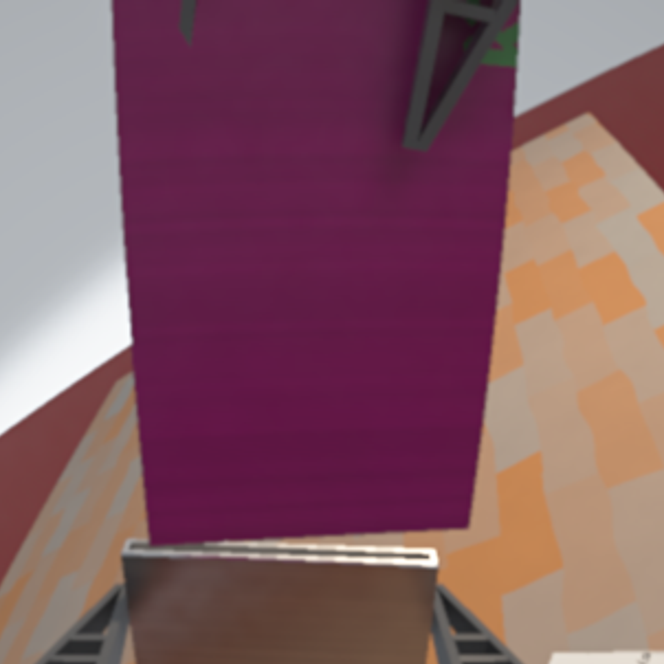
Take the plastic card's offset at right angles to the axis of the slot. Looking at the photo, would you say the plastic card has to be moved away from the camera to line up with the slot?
Yes
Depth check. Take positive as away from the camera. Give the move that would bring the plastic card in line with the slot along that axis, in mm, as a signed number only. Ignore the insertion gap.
+11
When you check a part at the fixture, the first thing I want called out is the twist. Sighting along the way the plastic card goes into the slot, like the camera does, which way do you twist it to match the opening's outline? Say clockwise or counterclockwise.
clockwise
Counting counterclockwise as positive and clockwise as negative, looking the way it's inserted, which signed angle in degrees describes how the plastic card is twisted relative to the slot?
10°
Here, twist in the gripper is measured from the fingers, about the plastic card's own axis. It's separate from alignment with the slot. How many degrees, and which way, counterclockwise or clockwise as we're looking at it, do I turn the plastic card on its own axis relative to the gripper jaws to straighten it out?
10 degrees clockwise
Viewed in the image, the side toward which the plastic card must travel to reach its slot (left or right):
Left
